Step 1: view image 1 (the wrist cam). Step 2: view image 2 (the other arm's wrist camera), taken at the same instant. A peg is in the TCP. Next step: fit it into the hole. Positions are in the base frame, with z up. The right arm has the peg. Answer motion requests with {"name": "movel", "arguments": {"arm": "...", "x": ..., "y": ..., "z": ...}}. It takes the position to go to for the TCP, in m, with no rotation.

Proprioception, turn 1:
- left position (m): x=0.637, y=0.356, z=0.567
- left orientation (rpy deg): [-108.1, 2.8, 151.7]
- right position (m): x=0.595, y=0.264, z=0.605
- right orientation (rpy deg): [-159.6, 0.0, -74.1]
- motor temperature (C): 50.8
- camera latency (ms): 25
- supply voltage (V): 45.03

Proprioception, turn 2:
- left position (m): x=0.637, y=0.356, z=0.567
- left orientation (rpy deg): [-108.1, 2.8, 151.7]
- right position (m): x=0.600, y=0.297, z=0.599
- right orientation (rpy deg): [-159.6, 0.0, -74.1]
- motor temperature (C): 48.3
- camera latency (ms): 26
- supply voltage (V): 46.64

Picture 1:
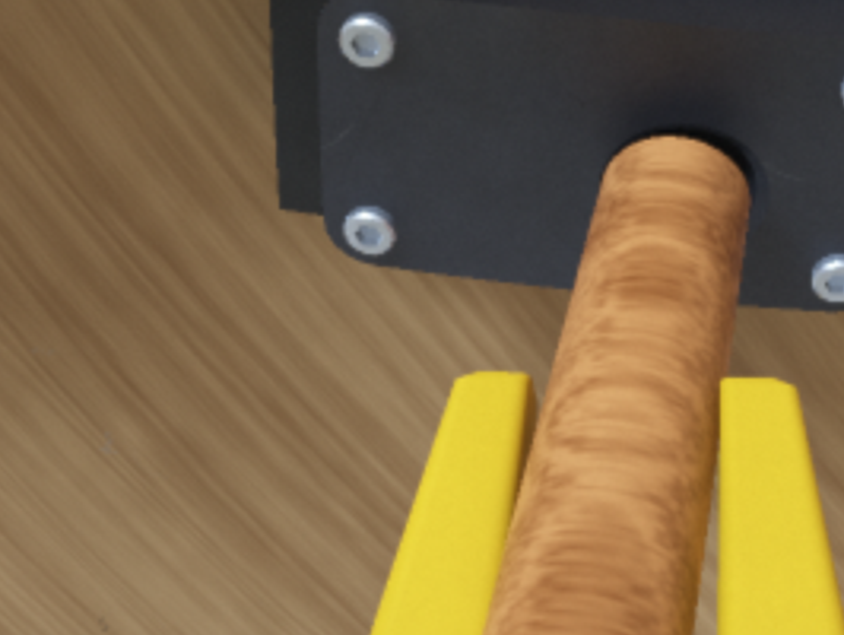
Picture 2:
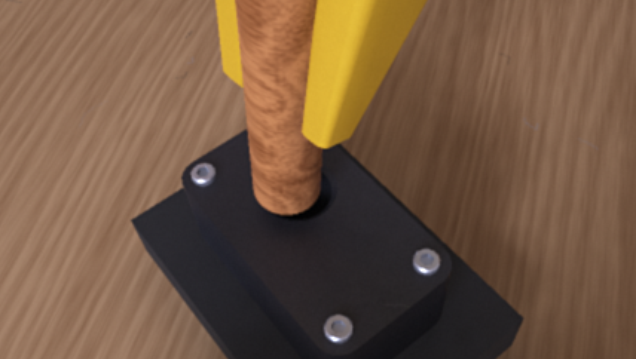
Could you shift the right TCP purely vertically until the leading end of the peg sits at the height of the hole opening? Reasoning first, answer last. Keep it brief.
Now at x=0.600, y=0.297, z=0.599
Move by x=0.000, y=0.000, z=-0.005
x: 0.600 + 0.000 = 0.600
y: 0.297 + 0.000 = 0.297
z: 0.599 - 0.005 = 0.594
Answer: {"name": "movel", "arguments": {"arm": "right", "x": 0.600, "y": 0.297, "z": 0.594}}
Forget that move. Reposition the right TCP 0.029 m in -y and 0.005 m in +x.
{"name": "movel", "arguments": {"arm": "right", "x": 0.605, "y": 0.268, "z": 0.599}}
